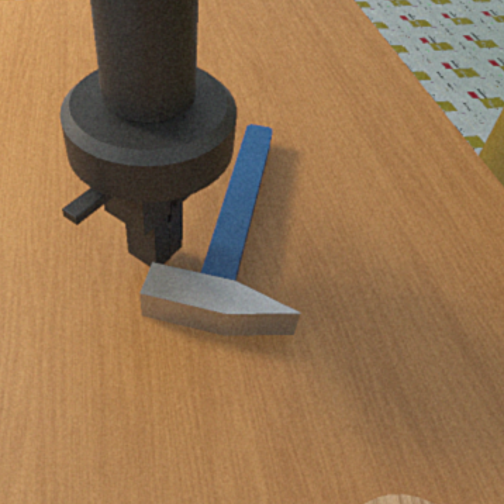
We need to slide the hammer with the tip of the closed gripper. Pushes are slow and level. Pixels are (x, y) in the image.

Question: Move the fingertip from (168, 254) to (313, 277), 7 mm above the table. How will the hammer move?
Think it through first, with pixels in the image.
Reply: In the image, it goes mostly right.
The center of mass is at (209, 290).
The push's line passes above the center of mass.
Pushing right, above the center of mass, turns it clockwise.
Answer: It slides, and turns clockwise by about 65° (seen from above).
